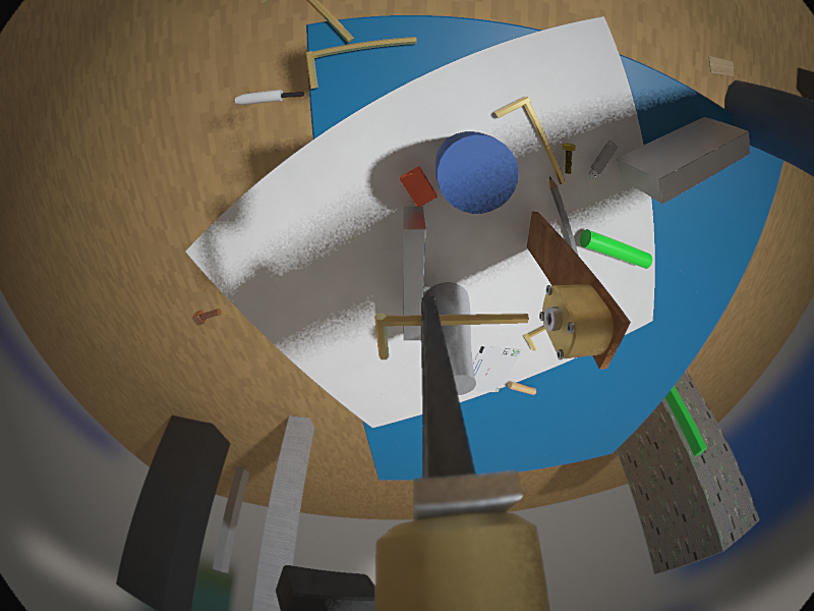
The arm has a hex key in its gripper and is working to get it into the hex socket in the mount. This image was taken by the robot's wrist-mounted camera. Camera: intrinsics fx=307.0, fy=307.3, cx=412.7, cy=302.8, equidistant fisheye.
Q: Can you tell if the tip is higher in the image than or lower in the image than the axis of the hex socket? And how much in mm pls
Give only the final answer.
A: 1.3 mm higher

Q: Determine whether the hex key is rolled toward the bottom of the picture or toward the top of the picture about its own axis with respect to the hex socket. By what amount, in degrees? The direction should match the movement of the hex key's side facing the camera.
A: Hard to tell from this view: probably between 27 degrees up and 16 degrees down. I'd look again from closer, or from another side.

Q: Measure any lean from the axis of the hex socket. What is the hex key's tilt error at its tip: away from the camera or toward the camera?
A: The tip is off by 2° away from the camera.

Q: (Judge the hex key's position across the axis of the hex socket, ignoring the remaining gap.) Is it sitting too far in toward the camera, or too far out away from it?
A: Too far in toward the camera

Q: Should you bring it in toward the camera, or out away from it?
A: Out away from it

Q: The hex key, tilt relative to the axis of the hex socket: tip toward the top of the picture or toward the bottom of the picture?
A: Down
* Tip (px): [527, 318]
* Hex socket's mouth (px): [549, 319]
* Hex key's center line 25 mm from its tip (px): [482, 319]
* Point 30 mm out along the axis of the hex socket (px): [498, 322]
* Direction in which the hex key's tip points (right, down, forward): [1.00, -0.01, 0.02]
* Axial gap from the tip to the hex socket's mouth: 14.6 mm
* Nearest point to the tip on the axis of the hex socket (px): [525, 320]
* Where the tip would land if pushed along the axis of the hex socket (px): [551, 316]
